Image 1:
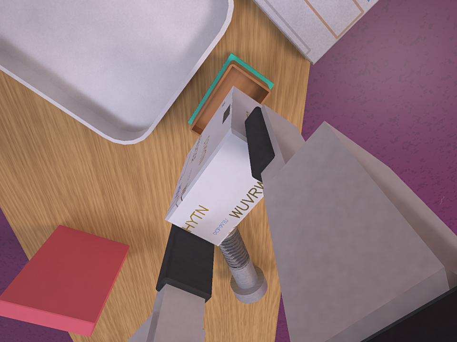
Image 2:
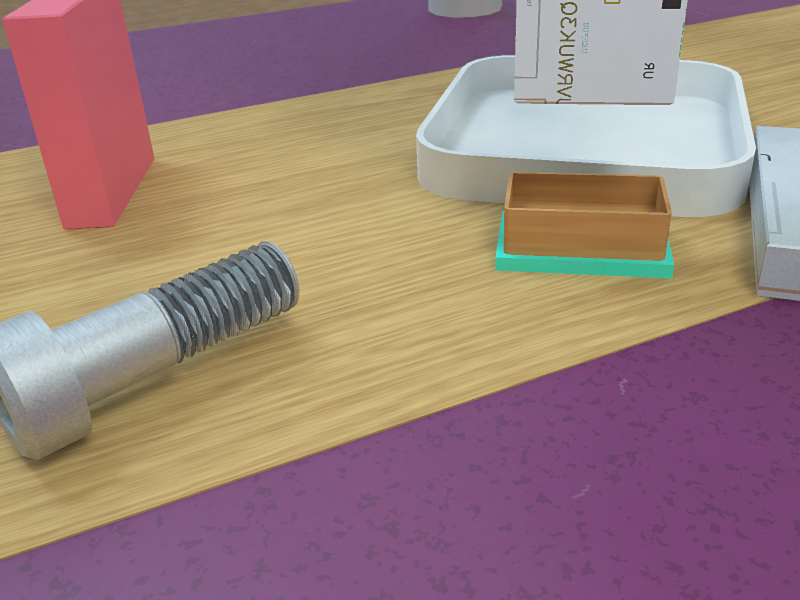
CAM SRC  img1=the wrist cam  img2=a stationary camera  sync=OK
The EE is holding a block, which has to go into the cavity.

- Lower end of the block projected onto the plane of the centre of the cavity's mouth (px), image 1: (229, 113)
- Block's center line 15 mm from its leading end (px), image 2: (595, 37)
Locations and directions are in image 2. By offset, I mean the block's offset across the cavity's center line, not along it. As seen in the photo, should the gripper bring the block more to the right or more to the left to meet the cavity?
It should bring it more to the right.
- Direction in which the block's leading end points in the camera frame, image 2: [0.05, 0.85, 0.52]
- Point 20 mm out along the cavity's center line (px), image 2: (590, 127)
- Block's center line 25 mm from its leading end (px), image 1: (226, 156)
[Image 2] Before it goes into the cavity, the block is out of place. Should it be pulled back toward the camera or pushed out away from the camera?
Pushed out
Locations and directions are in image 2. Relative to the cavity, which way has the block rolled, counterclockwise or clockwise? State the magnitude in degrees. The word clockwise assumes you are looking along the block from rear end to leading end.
0°
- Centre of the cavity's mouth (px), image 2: (585, 191)
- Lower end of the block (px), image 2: (591, 92)
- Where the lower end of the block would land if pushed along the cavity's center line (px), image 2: (583, 193)
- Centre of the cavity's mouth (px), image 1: (228, 111)
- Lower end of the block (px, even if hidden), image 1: (228, 133)
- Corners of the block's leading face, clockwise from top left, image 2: (521, 80), (662, 81), (669, 105), (517, 103)
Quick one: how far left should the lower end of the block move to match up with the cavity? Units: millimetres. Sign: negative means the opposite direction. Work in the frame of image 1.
0.6
